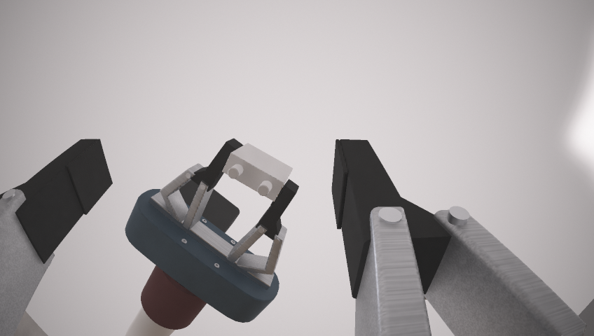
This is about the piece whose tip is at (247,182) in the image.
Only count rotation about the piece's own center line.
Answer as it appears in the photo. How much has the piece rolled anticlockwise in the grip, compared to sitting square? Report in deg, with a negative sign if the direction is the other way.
7

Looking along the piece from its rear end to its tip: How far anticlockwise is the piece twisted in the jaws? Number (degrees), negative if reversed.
-7

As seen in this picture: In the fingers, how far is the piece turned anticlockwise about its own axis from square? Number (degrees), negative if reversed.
7

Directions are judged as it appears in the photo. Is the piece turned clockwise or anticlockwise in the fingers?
anticlockwise

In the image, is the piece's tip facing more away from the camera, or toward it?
toward
